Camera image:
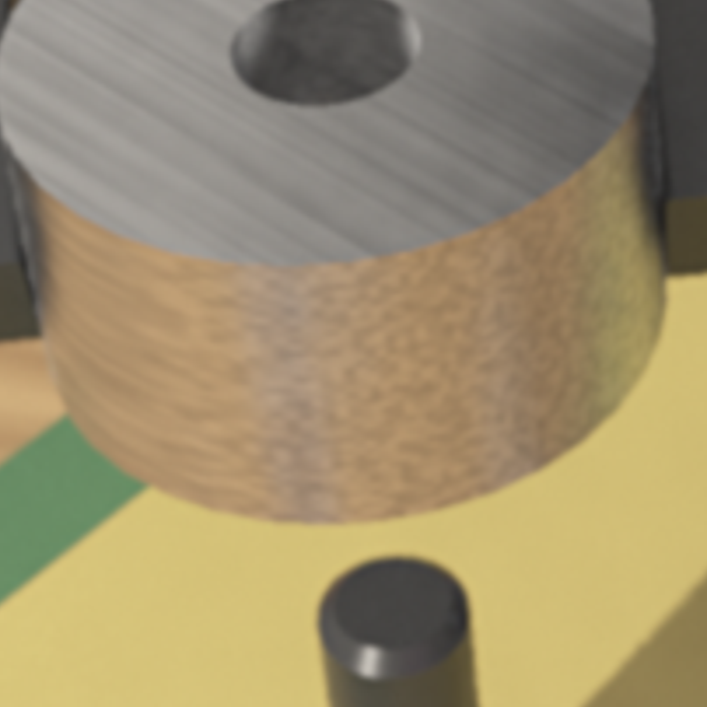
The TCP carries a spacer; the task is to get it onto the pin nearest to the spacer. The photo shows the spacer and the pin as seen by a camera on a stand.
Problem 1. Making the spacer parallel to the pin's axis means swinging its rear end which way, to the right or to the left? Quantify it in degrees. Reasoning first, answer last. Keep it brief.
Lower end at (357, 305)
10 mm back along its center line: (340, 174)
If it were straight, that would be at (343, 186)
The difference has a component of 1.2 px to the left
At about 17.8 px/mm, that's 1.2 / 17.8 = 0.1 mm
Its rear end leans asin(0.1 / 10) = 1° that way, so its lower end points to the right
Final answer: Right, 1°
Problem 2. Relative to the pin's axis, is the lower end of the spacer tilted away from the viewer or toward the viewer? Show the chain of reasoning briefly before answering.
If it were straight, the spacer would be seen about 43° from end-on
It's seen about 48° from end-on
Its rear end leans 48 - 43 = 5° away from the viewer, so its lower end points toward the viewer
Final answer: Toward
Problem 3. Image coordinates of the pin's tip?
(392, 603)
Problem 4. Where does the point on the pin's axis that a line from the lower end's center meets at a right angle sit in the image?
(357, 305)
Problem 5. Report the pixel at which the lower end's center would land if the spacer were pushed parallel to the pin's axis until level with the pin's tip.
(392, 603)
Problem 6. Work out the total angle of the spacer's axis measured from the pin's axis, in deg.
6°
